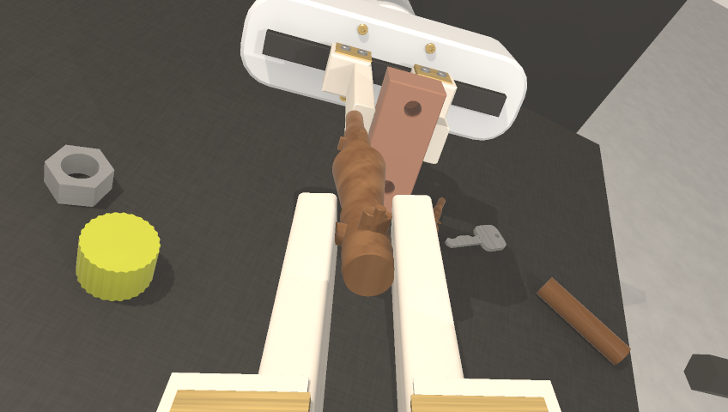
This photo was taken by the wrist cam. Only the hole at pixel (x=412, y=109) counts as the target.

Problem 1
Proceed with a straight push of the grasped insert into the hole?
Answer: No. Swing the grasped insert's back end 2 degrees to the left, pivoting on its tip. Shift the grasped insert 19.6 mm to the right and 7.6 mm away from the viewer. Then slide it straight in.

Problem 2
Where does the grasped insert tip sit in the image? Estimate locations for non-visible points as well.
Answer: x=354, y=117

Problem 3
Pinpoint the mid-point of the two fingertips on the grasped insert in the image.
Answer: x=364, y=225

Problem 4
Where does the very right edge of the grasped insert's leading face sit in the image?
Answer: x=360, y=116

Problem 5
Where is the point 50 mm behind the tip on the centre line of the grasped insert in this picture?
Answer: x=361, y=191

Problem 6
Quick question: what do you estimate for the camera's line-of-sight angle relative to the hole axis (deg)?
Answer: 21 degrees

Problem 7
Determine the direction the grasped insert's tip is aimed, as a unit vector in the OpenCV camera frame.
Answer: [-0.05, -0.49, 0.87]

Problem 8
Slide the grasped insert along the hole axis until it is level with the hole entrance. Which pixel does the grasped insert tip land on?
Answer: x=354, y=96

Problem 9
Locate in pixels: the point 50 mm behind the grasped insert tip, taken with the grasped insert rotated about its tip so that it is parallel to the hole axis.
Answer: x=353, y=191
